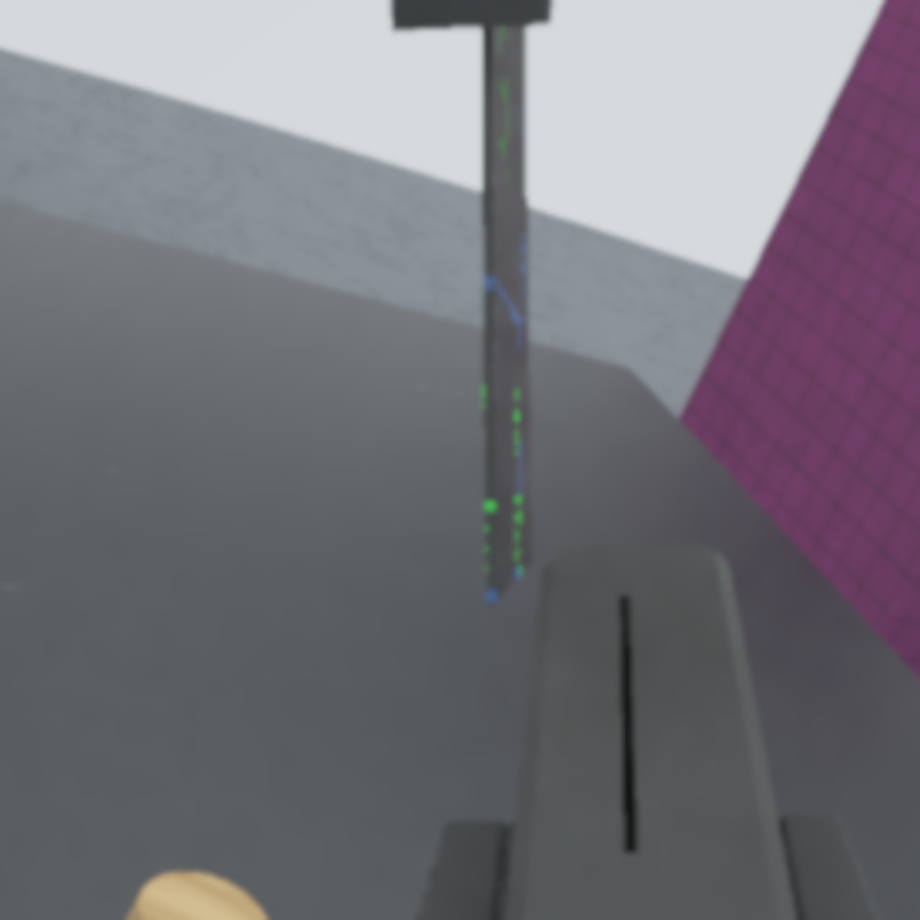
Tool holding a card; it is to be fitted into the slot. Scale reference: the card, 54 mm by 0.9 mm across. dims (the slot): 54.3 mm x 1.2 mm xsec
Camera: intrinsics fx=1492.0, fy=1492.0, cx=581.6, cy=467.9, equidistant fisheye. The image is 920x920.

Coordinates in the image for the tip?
(513, 580)

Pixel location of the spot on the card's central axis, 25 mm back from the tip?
(510, 342)

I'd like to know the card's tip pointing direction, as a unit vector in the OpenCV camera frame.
[0.01, 1.00, 0.00]

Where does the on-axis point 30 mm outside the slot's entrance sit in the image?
(622, 415)

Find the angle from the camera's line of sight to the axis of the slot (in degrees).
62.2

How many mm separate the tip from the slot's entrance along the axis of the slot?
8.8 mm

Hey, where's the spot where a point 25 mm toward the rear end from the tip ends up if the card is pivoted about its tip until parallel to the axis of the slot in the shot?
(502, 348)

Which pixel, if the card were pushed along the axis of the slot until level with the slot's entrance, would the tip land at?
(516, 655)

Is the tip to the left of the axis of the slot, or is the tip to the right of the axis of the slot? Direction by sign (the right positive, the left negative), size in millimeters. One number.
-11.3

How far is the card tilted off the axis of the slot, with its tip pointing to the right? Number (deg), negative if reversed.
-1.2

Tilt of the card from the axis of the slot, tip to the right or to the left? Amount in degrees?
1.2° left

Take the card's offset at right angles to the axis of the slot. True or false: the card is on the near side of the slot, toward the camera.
False

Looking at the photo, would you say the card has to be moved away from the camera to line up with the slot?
No

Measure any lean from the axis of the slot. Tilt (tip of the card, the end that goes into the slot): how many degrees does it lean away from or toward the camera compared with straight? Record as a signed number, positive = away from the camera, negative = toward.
-18.8°

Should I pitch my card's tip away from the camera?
Yes.
